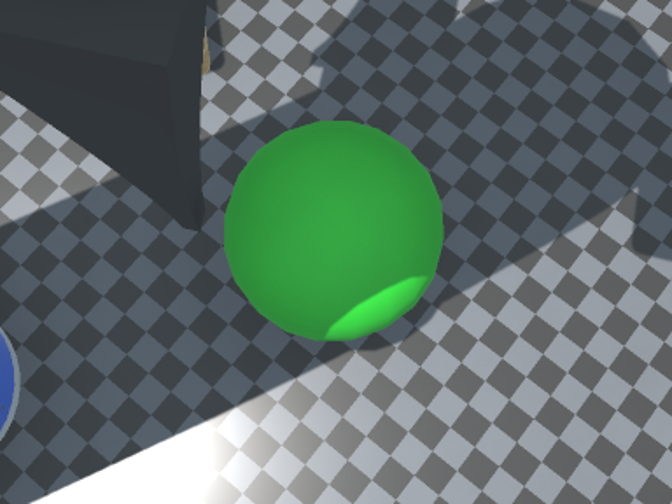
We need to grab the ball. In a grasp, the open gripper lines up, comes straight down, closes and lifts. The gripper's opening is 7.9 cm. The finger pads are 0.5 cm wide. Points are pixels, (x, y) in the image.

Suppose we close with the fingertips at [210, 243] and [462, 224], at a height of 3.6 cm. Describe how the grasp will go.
It's held firmly, and lifts cleanly.
